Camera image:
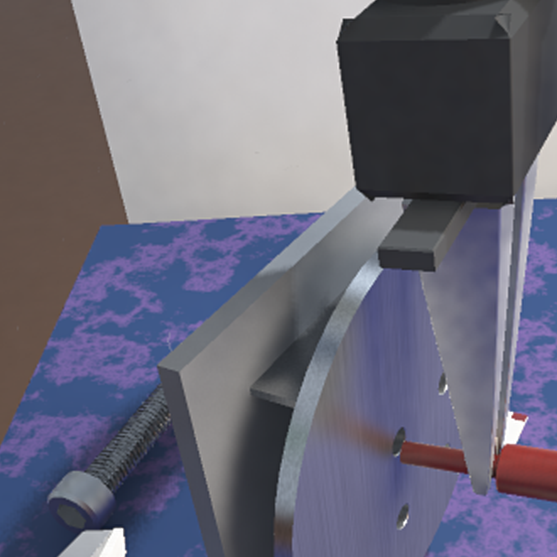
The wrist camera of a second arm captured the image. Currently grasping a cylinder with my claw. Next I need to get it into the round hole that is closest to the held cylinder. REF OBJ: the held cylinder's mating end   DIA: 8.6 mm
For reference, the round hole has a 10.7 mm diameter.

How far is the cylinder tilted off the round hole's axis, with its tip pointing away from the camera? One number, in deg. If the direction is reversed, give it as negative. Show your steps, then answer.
If it were straight, the cylinder would be seen about 69° from end-on
It's seen about 72° from end-on
Its tail end leans 72 - 69 = 3° farther from the camera, so its tip points closer to the camera
Answer: -3
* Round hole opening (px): [399, 441]
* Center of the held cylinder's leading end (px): [404, 452]
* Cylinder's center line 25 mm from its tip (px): [469, 462]
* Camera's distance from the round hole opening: 34.6 cm
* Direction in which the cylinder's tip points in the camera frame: [-0.91, -0.15, 0.38]
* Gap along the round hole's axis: 2.8 mm
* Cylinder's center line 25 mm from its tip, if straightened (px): [466, 471]
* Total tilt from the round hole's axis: 8 degrees
